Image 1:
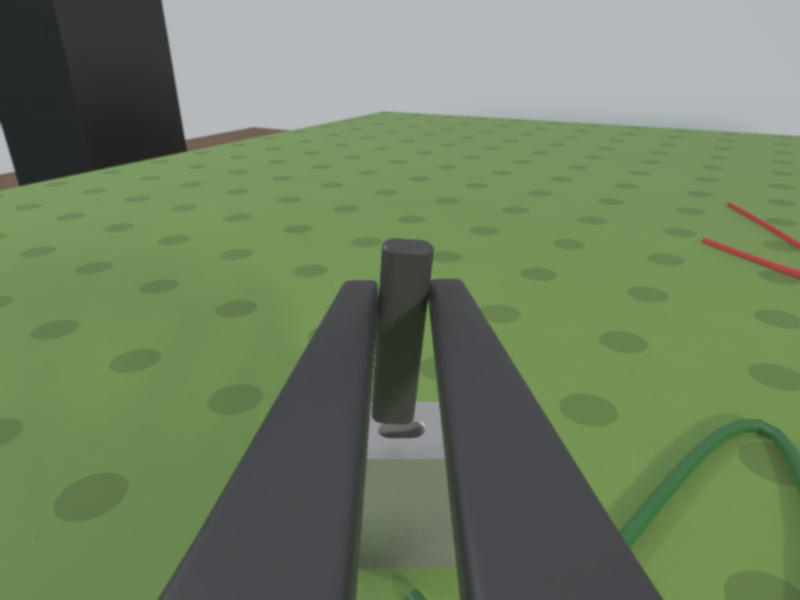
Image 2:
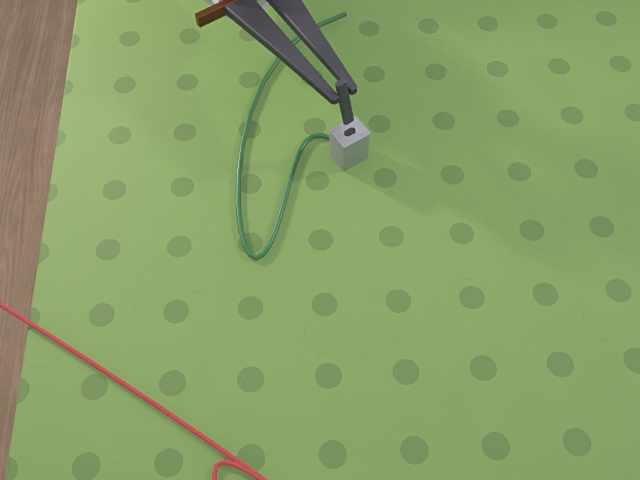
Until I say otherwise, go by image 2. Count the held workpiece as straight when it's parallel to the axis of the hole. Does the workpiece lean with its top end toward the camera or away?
away

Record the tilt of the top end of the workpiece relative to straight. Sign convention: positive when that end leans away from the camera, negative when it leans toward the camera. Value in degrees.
4.1°

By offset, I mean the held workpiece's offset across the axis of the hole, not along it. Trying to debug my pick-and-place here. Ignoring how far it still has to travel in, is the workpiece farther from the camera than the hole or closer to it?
Farther

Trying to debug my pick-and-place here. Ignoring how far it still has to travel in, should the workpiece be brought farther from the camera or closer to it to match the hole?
Closer

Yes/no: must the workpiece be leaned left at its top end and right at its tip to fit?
no

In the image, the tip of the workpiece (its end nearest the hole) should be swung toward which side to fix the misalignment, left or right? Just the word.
left

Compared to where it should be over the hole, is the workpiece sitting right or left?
left

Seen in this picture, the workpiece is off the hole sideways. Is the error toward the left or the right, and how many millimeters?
Toward the left, 1.2 mm

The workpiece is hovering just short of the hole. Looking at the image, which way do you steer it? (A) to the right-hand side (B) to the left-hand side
A
